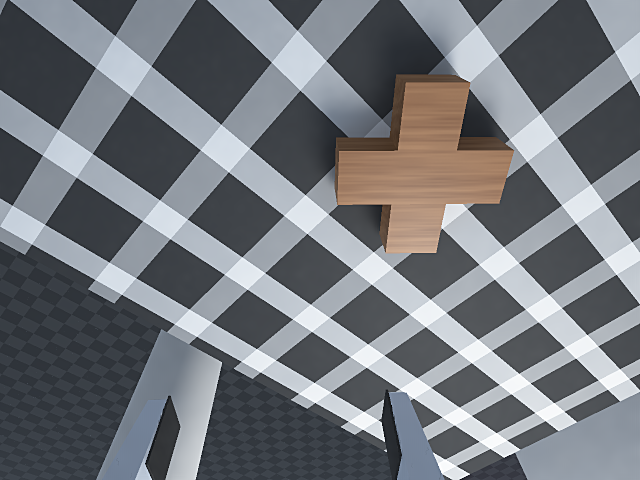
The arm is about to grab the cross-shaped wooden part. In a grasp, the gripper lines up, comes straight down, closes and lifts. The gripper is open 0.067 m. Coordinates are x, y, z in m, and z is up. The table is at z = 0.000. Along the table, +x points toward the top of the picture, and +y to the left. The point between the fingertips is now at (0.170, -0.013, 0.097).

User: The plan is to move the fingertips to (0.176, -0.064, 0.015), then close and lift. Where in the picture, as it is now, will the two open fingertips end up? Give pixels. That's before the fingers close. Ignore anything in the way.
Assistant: (323, 251) and (456, 249)

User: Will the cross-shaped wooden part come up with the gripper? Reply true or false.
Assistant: true

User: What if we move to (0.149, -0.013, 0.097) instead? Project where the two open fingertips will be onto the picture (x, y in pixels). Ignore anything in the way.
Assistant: (187, 448) and (378, 442)

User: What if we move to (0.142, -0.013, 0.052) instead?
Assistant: (215, 358) and (361, 354)

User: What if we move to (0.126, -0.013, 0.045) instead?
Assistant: (223, 370) and (357, 366)
